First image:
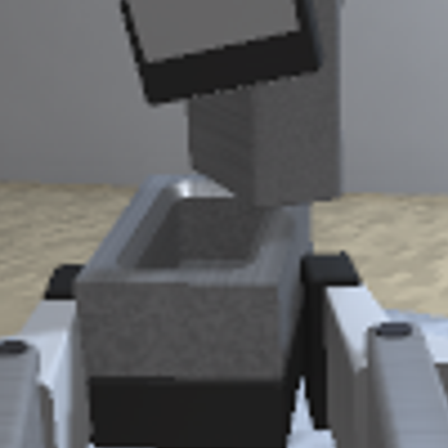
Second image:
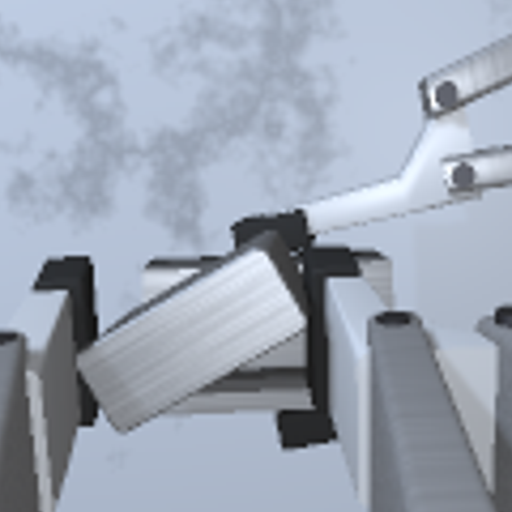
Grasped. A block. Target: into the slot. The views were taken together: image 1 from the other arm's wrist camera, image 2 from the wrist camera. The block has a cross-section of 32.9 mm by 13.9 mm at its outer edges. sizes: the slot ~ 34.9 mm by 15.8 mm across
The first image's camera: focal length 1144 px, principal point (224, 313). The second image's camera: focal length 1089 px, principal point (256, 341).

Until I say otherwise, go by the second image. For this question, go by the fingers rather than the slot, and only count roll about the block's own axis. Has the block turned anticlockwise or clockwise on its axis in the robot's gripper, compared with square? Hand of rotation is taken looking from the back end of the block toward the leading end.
Anticlockwise
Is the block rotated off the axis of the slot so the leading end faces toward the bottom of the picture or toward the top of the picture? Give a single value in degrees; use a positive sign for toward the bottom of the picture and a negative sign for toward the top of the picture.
0
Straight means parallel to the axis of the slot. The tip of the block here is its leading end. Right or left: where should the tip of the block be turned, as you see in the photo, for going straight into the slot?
left
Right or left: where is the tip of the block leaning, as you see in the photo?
right
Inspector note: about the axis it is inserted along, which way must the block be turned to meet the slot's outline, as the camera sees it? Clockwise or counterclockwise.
clockwise
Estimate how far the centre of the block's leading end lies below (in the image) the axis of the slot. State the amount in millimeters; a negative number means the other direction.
-7
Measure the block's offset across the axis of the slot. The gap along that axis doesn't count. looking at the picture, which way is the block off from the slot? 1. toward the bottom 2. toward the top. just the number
2
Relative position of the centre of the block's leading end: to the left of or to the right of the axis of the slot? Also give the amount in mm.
Left, 10 mm
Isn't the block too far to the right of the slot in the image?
No
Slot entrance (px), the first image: (204, 221)
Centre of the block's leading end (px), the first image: (261, 182)
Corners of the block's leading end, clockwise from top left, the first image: (190, 167), (263, 158), (342, 199), (258, 210)
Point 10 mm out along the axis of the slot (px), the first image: (199, 157)
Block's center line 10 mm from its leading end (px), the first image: (258, 117)
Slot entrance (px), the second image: (270, 339)
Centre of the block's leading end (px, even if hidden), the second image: (216, 304)
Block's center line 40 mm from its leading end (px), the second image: (192, 338)
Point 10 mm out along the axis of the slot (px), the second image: (273, 348)
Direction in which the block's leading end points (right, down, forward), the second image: [0.05, -0.16, 0.99]
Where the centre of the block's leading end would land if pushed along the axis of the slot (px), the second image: (216, 302)
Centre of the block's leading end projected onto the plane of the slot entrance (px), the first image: (262, 199)
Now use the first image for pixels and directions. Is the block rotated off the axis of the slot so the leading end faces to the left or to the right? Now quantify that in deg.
Left, 1°
